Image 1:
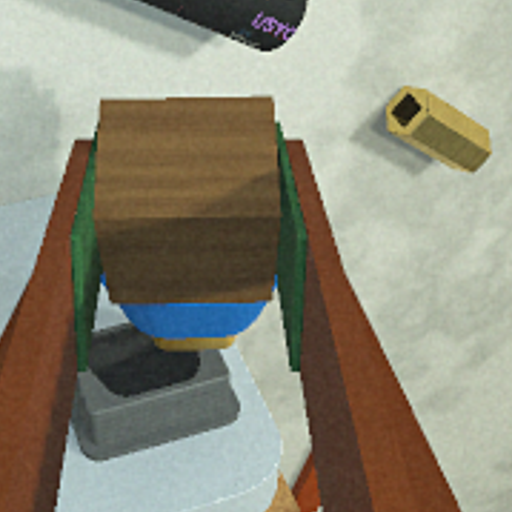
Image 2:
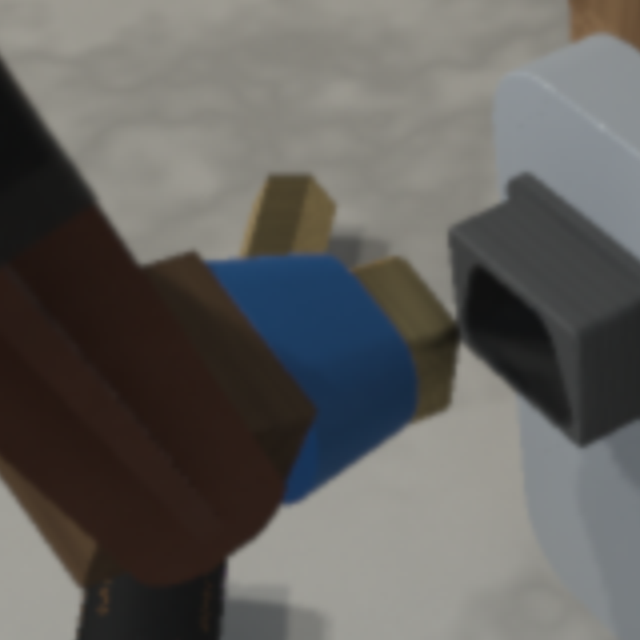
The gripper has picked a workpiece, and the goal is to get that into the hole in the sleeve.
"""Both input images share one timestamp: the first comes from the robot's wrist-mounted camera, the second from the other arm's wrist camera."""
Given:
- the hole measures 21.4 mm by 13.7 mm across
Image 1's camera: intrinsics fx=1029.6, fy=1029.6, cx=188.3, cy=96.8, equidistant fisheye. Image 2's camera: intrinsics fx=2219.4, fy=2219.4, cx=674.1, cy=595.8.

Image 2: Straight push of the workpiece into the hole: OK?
No. Tilt the workpiece's rear end 5° down in the image and 14° away from the camera, pivoting on its tip. Roll it 20° counterclockwise, as seen from its rear end. Move the workpiece 6.5 mm down in the image and 5.6 mm toward the camera. Then guide it straight in.
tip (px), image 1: (194, 320)
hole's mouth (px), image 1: (145, 356)
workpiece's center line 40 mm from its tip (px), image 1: (188, 195)
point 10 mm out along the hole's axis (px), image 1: (143, 319)
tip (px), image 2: (416, 322)
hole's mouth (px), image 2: (513, 338)
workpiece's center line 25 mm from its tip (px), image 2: (238, 383)
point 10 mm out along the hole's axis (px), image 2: (440, 375)
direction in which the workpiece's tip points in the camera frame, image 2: [0.69, -0.34, 0.63]
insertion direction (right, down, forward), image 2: [0.79, -0.46, 0.42]
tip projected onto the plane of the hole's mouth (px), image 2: (470, 296)
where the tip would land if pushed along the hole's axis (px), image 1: (194, 347)

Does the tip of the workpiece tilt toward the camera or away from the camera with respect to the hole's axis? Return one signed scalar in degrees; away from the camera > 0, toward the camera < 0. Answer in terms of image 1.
15
